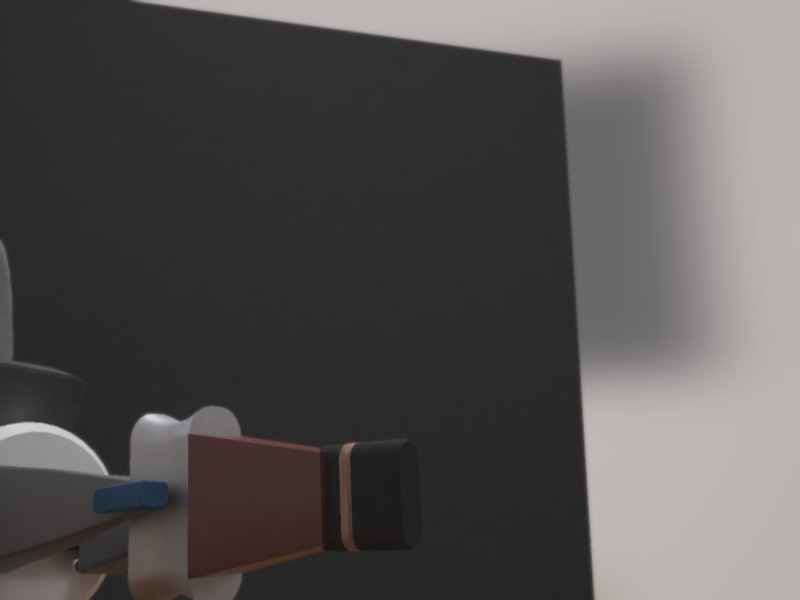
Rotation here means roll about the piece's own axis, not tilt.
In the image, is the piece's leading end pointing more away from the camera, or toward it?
toward
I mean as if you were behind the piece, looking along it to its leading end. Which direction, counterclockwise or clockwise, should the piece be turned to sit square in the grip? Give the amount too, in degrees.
5° counterclockwise
